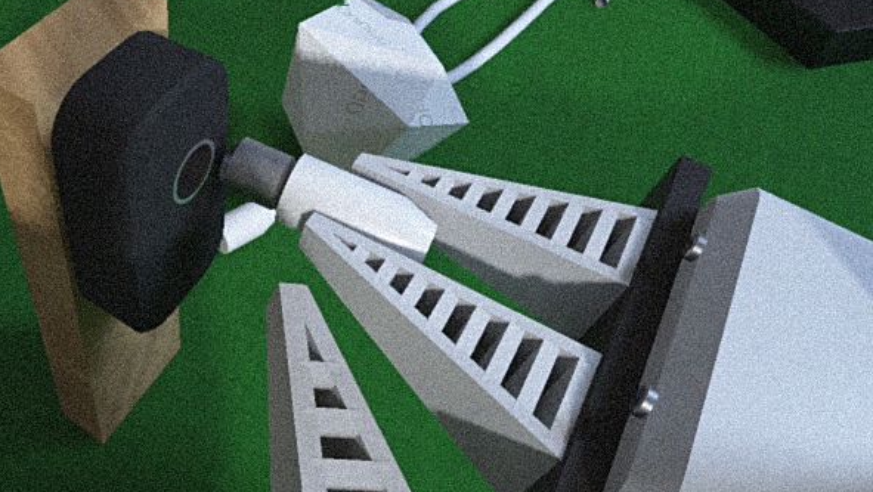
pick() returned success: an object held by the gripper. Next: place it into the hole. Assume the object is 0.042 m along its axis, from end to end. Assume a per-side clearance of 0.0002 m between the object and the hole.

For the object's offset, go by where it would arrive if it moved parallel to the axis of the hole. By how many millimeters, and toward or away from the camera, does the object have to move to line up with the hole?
9 mm toward the camera.
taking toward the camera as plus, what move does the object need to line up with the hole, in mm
+9 mm
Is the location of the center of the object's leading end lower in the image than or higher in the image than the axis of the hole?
higher
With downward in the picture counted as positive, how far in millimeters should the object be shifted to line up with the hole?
+5 mm
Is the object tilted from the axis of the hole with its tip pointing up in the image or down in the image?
down
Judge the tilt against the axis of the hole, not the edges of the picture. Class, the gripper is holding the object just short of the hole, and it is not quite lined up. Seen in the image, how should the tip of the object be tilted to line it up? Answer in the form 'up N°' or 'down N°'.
up 2.4°
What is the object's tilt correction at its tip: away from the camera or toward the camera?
The tip needs 8.9° away from the camera.
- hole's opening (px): (194, 171)
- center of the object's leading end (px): (228, 159)
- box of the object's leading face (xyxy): [219, 141, 237, 177]
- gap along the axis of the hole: 2 mm
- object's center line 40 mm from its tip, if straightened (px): (410, 250)
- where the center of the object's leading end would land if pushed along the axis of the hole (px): (220, 155)
